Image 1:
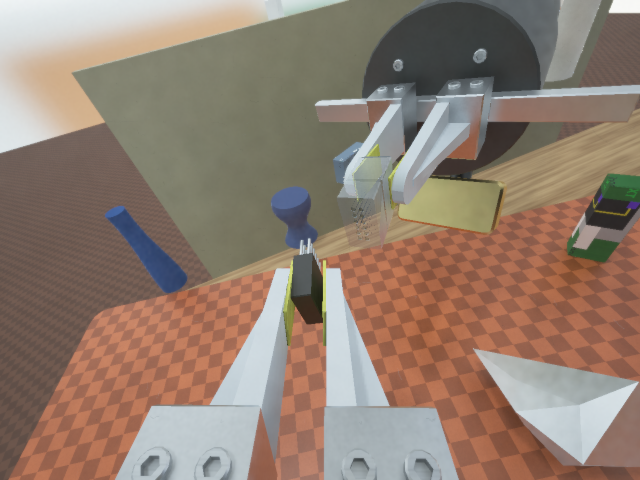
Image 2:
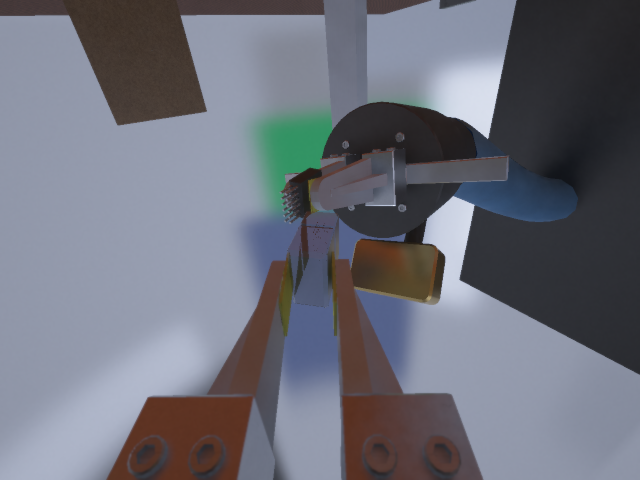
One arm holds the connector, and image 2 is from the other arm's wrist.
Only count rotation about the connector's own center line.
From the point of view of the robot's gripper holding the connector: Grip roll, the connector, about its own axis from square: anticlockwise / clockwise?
Anticlockwise

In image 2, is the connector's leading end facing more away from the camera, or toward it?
Toward

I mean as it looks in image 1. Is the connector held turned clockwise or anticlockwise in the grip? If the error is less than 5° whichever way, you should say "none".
Anticlockwise

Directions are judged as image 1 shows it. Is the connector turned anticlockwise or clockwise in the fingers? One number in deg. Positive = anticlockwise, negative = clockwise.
13.6
